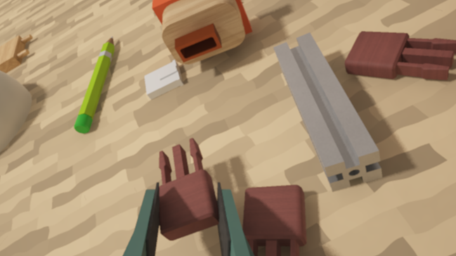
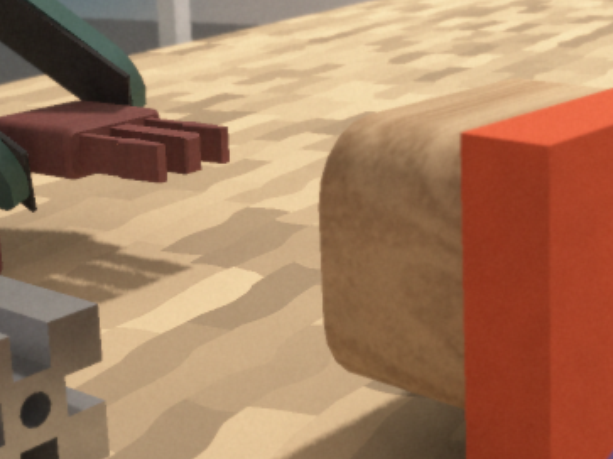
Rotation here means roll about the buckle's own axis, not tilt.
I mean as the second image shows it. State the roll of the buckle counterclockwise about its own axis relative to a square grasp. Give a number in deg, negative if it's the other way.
-26
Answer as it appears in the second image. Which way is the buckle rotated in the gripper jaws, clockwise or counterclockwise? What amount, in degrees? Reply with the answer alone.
Clockwise, 26°
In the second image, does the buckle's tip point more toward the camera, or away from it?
Toward
